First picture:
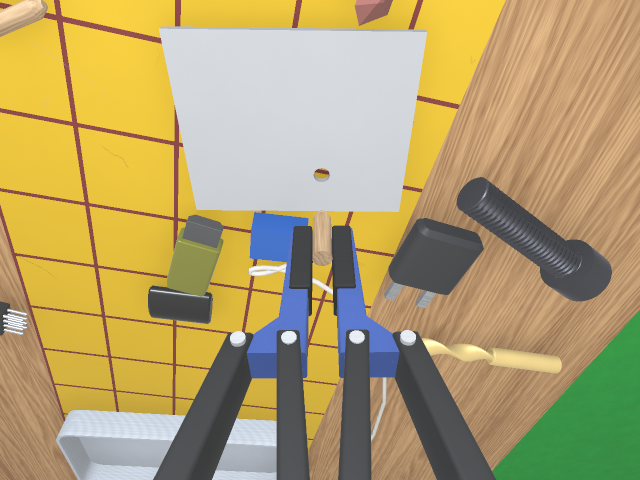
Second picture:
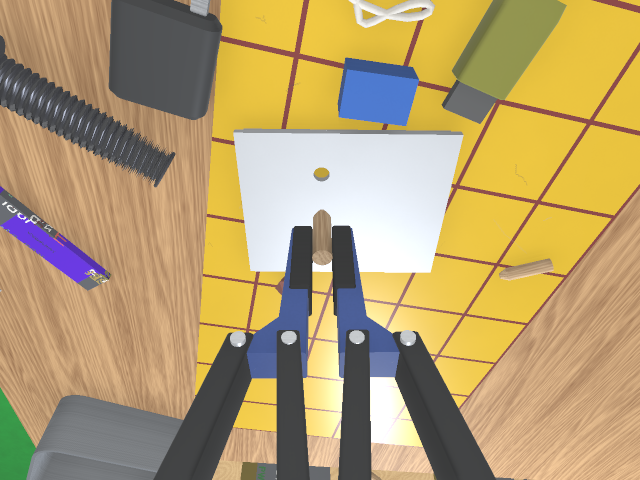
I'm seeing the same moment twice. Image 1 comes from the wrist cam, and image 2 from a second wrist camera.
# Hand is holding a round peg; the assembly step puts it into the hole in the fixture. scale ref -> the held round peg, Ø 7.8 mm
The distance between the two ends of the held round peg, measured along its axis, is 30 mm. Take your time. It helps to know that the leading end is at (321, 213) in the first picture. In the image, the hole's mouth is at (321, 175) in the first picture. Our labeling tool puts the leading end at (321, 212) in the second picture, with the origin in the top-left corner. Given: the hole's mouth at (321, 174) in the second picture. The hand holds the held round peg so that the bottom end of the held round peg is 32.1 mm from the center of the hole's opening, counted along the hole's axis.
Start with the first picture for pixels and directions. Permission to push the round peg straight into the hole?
Yes. It's lined up and straight, so guide it straight in.
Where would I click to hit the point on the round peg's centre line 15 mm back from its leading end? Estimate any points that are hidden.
(322, 234)
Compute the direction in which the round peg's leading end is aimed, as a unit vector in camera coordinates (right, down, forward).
[0.00, -0.64, 0.77]
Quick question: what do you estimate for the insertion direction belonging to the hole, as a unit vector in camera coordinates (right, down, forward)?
[0.00, -0.64, 0.77]
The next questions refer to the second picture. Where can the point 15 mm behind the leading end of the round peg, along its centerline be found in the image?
(322, 233)
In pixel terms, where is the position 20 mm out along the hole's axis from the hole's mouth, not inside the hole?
(321, 197)
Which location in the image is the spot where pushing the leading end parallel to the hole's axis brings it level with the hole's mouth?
(321, 174)
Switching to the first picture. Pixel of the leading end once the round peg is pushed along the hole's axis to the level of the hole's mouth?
(321, 175)
